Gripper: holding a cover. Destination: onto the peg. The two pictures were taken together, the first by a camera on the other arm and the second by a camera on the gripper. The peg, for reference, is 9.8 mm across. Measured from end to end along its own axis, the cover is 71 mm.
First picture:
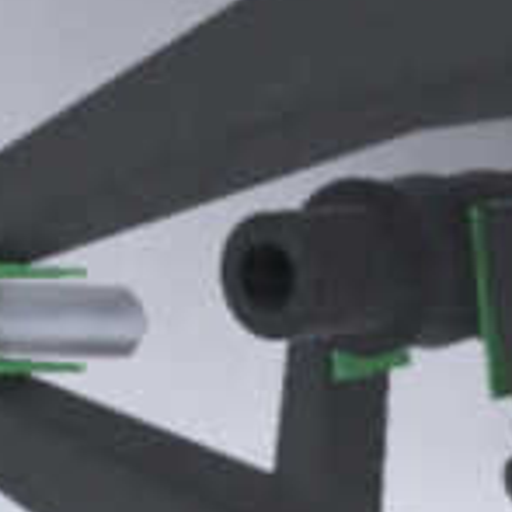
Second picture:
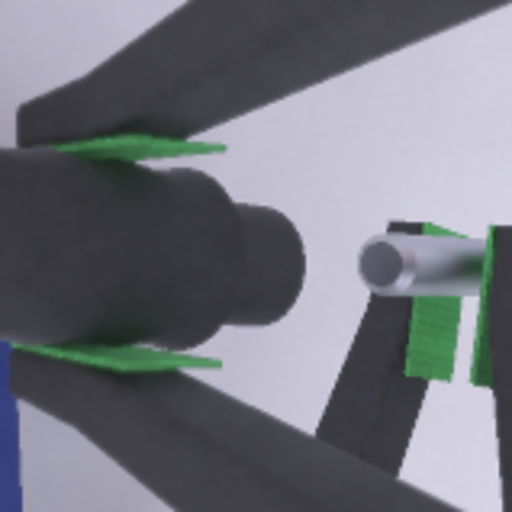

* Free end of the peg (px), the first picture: (129, 322)
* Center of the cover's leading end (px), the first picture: (265, 276)
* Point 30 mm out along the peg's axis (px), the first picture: (312, 329)
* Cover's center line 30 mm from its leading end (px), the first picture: (426, 260)
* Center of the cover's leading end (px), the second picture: (257, 266)
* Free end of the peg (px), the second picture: (381, 264)
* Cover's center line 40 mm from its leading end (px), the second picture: (37, 246)
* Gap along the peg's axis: 20.9 mm
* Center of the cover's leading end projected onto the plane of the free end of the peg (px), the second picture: (338, 268)
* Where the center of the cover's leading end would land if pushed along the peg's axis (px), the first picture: (135, 270)
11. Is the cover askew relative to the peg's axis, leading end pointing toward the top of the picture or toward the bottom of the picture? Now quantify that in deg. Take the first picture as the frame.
Down, 7°
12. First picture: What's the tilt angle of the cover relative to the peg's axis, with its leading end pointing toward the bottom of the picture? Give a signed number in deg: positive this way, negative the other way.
7
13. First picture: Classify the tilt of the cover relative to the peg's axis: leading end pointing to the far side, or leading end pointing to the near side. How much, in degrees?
Near side, 3°
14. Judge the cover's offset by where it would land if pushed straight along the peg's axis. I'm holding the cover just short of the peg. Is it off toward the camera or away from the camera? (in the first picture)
It's off toward the camera.
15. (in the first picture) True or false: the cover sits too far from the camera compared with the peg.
False
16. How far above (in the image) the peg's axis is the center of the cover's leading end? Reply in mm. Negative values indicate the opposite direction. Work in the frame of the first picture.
7.1
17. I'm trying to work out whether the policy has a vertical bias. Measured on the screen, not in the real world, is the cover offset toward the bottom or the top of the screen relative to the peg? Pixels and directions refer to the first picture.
Top
